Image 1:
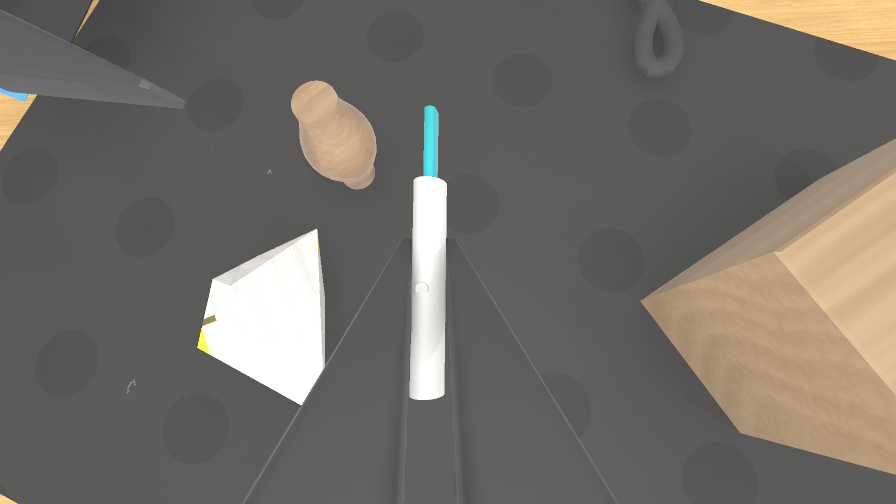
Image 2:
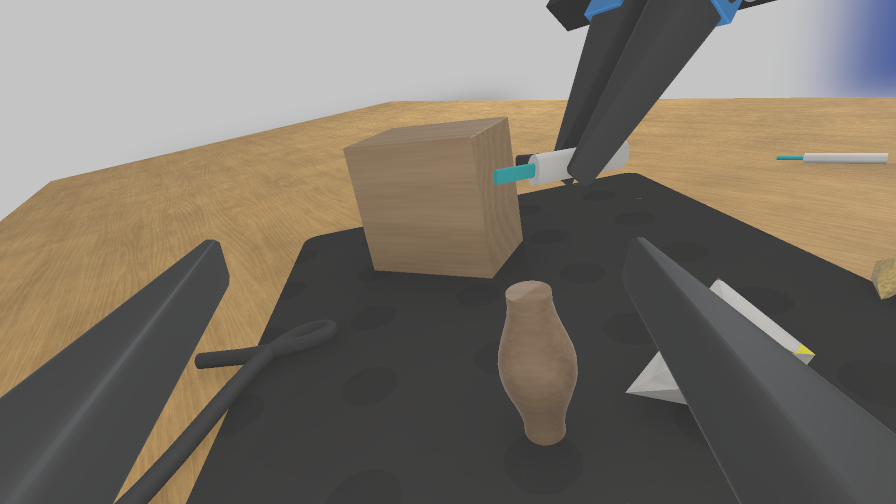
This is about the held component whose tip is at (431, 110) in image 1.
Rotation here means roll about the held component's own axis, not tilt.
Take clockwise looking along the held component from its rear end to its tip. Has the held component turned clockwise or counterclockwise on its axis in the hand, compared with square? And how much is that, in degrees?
counterclockwise, 14 degrees

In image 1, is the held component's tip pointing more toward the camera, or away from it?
away

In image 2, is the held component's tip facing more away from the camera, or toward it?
toward

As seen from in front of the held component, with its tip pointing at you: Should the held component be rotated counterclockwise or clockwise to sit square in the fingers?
counterclockwise

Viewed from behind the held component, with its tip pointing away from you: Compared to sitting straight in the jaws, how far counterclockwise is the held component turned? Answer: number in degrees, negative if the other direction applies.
14
